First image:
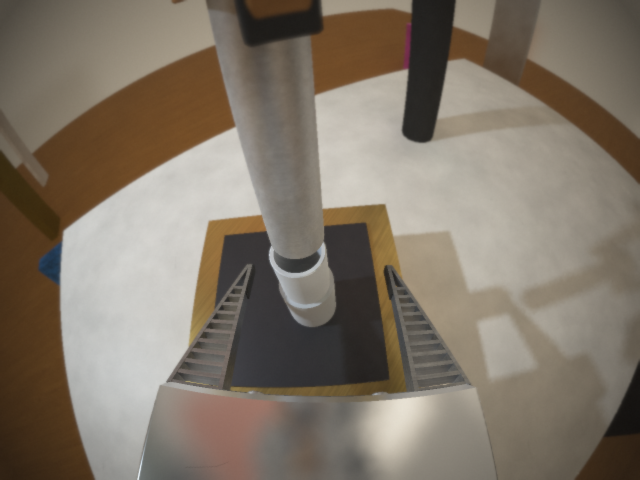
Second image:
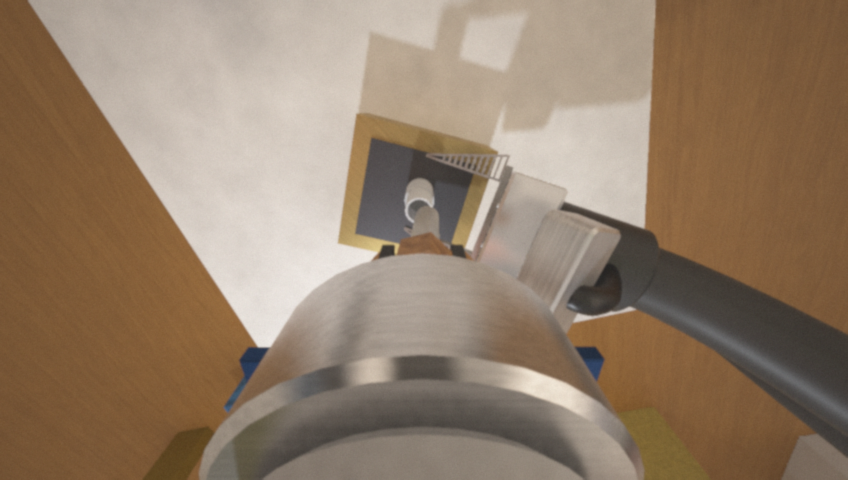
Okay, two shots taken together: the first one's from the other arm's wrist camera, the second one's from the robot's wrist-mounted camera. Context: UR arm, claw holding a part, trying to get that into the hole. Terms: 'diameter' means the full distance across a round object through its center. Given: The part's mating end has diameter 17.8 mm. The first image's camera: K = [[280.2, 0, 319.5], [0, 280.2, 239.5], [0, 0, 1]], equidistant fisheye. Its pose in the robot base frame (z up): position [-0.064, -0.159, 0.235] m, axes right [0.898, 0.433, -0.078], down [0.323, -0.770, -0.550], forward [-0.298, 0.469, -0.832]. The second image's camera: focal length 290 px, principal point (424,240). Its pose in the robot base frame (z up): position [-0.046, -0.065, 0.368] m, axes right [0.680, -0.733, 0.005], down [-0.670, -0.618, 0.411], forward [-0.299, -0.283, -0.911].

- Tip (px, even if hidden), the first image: (297,237)
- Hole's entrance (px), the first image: (297,251)
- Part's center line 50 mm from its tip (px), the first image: (271,92)
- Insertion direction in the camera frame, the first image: [0.08, 0.55, 0.83]
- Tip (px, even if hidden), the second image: (427,216)
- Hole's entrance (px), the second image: (419,210)
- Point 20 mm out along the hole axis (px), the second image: (418,219)
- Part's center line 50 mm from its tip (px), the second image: (424,241)
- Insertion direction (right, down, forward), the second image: [0.00, -0.41, 0.91]
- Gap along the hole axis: 17.8 mm
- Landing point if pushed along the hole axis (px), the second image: (426,209)
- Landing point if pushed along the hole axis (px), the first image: (304,263)
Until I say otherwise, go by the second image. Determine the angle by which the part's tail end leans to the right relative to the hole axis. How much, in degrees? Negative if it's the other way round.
-2
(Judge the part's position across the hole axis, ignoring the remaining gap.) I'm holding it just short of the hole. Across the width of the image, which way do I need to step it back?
To the left.
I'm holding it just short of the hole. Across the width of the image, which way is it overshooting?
To the right.
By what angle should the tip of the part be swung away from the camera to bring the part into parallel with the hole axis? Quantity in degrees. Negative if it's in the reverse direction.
-2
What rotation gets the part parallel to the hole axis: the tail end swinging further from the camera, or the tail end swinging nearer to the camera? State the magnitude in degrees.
Further, 2 degrees
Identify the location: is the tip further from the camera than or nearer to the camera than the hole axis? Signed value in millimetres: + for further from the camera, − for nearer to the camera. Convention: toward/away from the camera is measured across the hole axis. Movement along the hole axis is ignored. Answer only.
-1.1
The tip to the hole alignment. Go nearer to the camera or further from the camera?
Further
